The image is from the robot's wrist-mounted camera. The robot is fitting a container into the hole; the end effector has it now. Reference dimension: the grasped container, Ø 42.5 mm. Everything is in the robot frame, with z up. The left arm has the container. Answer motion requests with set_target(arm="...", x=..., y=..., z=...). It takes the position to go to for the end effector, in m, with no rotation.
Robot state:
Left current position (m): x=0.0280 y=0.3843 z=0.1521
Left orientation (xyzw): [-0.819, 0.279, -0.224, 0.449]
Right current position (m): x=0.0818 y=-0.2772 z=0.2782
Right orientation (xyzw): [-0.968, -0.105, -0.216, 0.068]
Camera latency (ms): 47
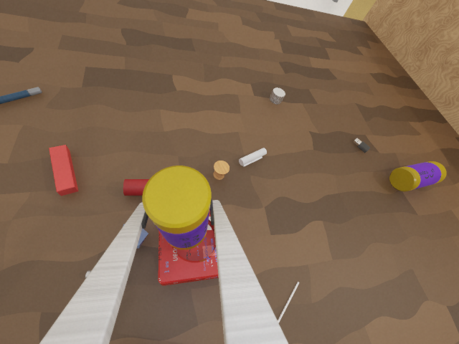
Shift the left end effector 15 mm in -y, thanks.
set_target(arm="left", x=0.0280, y=0.3693, z=0.1521)
